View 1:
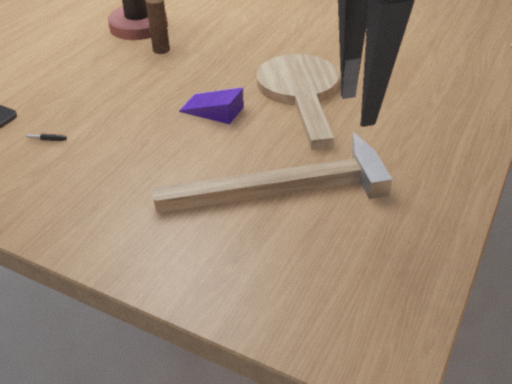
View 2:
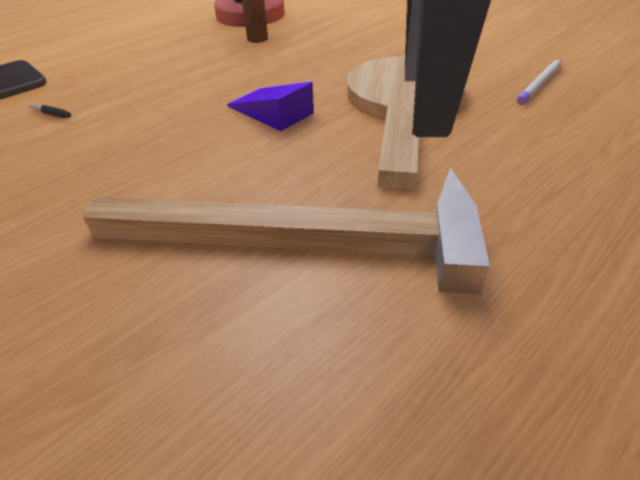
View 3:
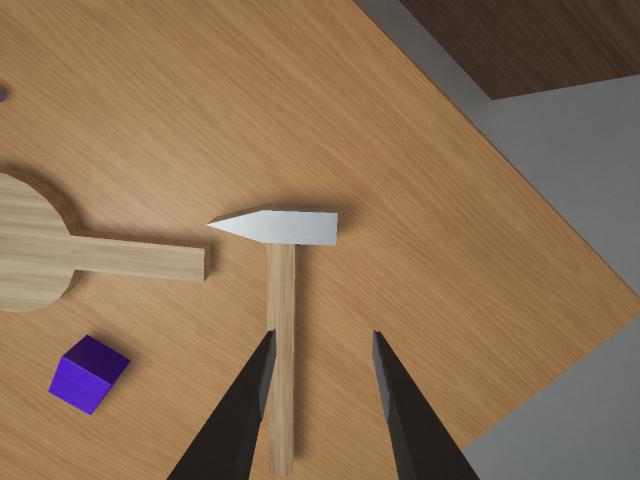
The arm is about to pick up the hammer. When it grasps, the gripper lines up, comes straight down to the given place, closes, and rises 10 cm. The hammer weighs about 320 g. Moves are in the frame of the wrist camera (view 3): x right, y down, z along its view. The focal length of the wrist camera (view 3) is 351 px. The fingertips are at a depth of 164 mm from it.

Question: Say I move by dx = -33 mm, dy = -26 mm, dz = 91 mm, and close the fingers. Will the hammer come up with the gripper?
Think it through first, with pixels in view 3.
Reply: Open fingertips: [247, 268] and [308, 269]
Their height above the table: 12 mm
Way in: clear.
The fingers overlap it by 5 mm from their tips.
Width at the pads: 20 mm
Once gripped, the pads press on it head-on.
Weight: about 320 g
Center of mass: [285, 245], 18 mm horizontally from the middle of where it's gripped
The pads can hold that.
Answer: Yes.

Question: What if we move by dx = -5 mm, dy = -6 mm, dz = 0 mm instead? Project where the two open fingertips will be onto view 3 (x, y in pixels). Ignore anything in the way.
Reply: [266, 328] and [362, 329]

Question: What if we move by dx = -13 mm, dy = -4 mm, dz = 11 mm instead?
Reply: [252, 326] and [342, 327]
